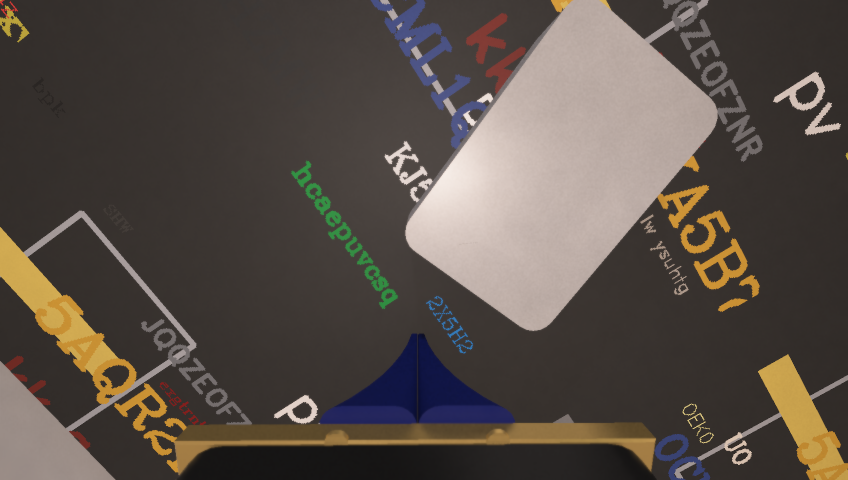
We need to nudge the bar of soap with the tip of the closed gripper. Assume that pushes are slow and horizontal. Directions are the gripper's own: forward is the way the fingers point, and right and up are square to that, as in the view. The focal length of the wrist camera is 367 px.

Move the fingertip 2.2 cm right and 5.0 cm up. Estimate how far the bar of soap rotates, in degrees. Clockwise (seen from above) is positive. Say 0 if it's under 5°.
7
